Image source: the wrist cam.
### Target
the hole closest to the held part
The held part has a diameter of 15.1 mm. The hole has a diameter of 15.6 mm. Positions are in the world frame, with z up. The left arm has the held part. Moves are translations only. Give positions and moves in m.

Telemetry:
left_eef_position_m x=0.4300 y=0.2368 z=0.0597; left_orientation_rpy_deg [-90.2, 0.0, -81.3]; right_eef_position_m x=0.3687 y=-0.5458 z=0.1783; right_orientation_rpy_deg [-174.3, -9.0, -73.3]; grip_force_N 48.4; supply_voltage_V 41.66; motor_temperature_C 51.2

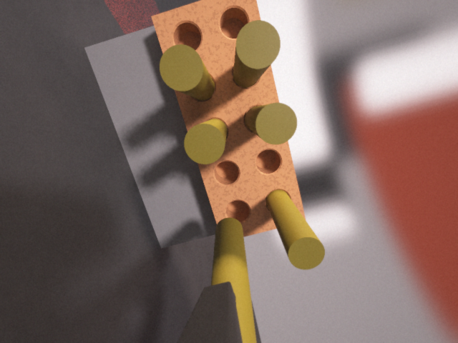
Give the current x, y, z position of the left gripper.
x=0.4300 y=0.2368 z=0.0597
